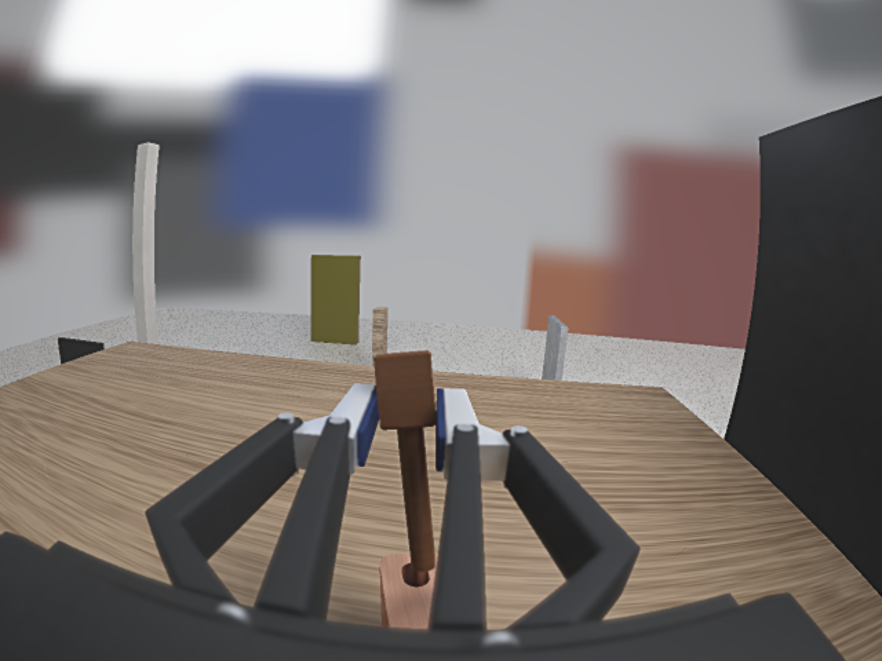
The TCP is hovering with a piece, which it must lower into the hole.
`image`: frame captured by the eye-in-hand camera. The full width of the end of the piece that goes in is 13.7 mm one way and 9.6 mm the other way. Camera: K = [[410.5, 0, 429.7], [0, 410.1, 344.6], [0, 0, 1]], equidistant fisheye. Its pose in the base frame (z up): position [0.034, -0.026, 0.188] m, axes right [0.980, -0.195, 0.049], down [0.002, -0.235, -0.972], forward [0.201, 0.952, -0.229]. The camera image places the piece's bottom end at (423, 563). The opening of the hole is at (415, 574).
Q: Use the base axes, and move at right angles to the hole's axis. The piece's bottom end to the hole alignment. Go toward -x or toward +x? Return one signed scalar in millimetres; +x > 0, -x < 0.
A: -2
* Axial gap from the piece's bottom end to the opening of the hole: 11 mm
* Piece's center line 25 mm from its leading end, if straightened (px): (426, 515)
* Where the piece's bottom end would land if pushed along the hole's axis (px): (422, 582)
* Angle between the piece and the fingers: 103°

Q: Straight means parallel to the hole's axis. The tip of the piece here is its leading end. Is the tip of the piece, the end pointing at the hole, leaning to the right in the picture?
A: Yes

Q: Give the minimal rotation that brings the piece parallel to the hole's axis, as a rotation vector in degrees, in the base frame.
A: [14, 5, 0]

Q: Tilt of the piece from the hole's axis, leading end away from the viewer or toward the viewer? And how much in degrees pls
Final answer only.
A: 13° toward

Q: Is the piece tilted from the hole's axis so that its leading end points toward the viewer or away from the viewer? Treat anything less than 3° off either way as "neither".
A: Toward

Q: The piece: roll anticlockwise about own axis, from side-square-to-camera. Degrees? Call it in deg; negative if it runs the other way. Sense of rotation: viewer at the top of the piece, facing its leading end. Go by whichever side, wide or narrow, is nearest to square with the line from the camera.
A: -5
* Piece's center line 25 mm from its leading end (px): (418, 508)

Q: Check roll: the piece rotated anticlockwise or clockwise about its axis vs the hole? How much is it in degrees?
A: 12° clockwise

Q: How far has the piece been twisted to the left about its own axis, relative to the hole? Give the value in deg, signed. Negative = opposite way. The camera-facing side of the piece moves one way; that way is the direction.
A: 12
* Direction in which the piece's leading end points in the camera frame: [0.08, 1.00, 0.01]

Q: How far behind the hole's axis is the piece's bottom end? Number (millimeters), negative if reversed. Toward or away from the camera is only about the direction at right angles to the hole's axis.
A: -5

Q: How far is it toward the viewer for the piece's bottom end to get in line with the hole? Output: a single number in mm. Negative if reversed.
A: -5

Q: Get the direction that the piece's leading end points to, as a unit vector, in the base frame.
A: [0.08, -0.24, -0.97]

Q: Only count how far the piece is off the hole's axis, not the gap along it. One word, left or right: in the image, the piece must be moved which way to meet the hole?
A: left

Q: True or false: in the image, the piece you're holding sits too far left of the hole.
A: False
